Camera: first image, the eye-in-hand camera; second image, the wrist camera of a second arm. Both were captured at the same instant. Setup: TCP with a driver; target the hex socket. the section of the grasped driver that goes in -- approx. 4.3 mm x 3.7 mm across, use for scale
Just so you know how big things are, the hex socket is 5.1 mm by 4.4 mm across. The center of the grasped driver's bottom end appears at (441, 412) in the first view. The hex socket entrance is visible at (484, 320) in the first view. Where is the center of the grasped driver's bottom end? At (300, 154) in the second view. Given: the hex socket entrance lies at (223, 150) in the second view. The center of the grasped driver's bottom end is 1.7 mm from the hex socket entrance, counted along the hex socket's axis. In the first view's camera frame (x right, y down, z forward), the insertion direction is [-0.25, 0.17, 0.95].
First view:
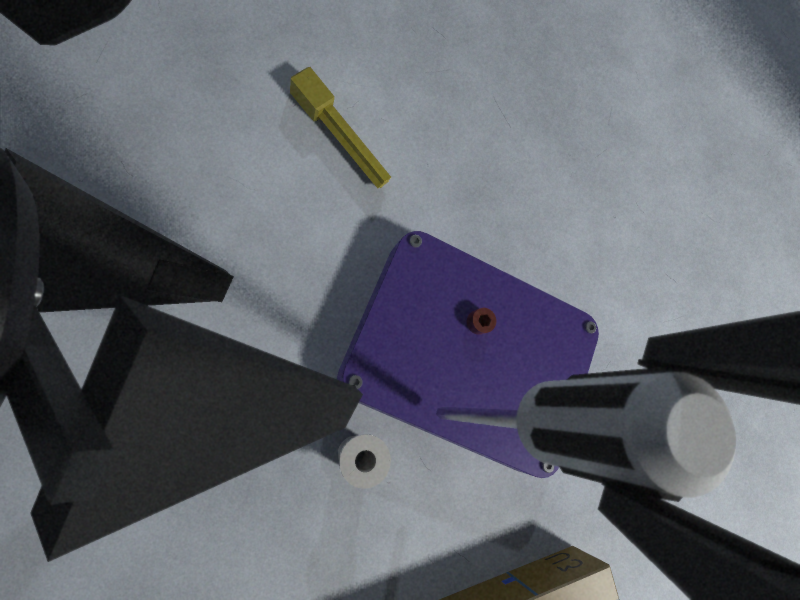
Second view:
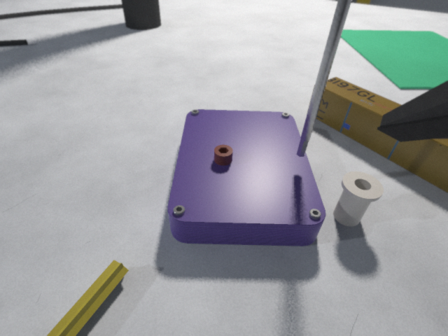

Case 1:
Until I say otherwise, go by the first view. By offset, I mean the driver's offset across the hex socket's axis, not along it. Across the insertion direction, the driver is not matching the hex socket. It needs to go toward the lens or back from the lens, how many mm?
Back from the lens, 23 mm.
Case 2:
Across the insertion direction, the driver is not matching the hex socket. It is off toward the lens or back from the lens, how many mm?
Toward the lens, 23 mm.
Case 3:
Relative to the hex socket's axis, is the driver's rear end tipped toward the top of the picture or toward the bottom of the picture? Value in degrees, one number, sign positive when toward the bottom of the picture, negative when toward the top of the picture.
-1
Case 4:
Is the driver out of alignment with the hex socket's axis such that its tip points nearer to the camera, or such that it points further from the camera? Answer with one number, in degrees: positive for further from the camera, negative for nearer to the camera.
1
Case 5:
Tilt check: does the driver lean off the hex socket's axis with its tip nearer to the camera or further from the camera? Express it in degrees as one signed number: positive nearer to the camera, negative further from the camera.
-1
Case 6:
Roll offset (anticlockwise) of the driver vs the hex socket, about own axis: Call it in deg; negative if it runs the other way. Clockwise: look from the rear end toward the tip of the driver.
5
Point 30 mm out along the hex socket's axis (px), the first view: (523, 307)
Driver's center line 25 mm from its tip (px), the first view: (465, 414)
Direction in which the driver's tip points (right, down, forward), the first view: [-0.22, 0.19, 0.96]
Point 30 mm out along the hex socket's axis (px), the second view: (225, 96)
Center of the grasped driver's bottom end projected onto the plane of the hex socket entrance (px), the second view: (299, 157)
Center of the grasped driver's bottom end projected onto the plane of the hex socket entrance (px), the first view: (439, 412)
